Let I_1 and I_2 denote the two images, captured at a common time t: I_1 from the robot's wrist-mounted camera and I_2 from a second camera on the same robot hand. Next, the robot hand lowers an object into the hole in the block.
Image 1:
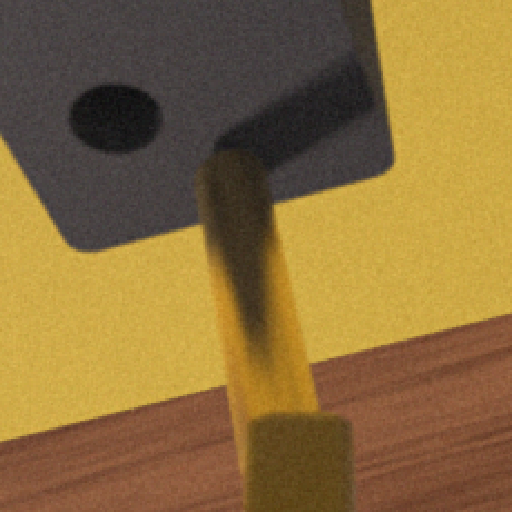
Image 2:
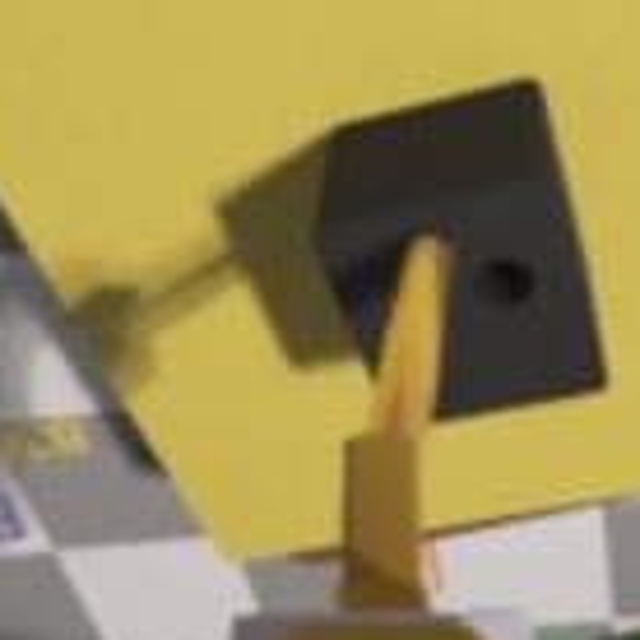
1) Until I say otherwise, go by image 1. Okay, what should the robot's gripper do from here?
Tilt the object's rear end 6° left and 4° away from the camera, pivoting on its leading end. Move the object 11 mm left and 5 mm toward the camera. Then slide it straight in.
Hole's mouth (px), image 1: (115, 119)
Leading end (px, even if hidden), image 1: (229, 175)
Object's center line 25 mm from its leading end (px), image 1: (266, 368)
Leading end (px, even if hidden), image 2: (429, 254)
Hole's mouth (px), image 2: (502, 283)
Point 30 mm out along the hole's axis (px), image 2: (514, 448)
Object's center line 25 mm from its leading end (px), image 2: (403, 396)
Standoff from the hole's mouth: 2 mm
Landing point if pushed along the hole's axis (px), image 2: (429, 246)
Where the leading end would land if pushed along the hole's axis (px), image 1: (229, 162)
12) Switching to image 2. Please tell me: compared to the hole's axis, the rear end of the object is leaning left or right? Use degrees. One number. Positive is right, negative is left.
-6
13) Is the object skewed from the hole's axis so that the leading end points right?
Yes
